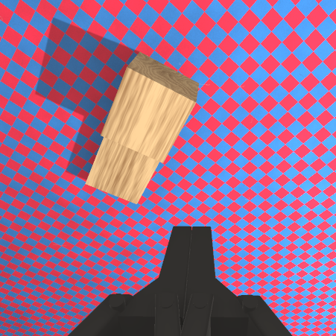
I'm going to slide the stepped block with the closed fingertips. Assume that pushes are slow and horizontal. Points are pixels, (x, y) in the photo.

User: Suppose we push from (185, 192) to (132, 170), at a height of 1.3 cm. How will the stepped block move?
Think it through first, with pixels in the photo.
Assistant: In the photo, it goes mostly left.
The center of mass is at (142, 127).
The push's line passes below the center of mass.
Pushing left, below the center of mass, turns it clockwise.
Answer: It slides, and turns clockwise by about 20° (seen from above).
